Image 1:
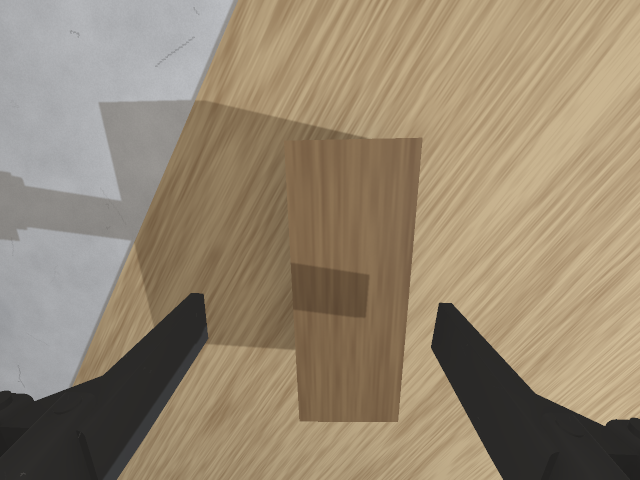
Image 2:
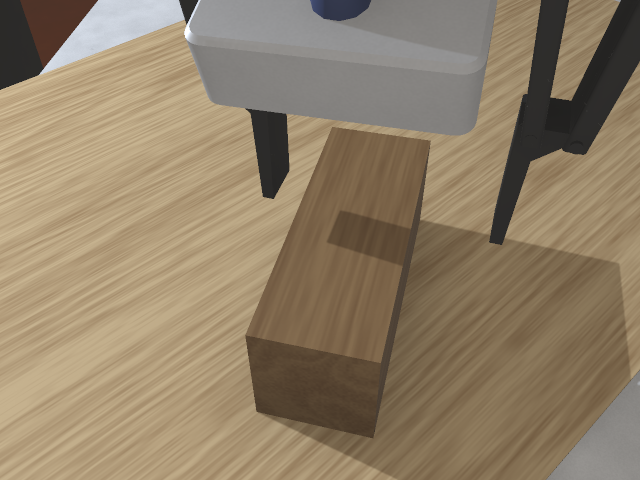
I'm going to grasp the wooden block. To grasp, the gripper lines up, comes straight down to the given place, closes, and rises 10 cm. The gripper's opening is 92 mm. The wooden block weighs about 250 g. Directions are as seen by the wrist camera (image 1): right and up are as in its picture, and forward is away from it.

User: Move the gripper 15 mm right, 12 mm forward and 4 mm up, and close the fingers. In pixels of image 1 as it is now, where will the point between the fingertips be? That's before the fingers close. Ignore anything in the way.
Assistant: (353, 304)

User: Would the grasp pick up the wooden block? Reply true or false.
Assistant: false

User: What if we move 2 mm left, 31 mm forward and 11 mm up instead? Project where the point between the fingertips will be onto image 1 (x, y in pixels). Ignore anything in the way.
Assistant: (315, 283)

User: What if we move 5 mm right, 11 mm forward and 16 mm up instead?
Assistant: (330, 278)

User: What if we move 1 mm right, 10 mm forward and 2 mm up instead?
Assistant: (321, 311)

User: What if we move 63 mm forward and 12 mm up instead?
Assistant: (320, 273)
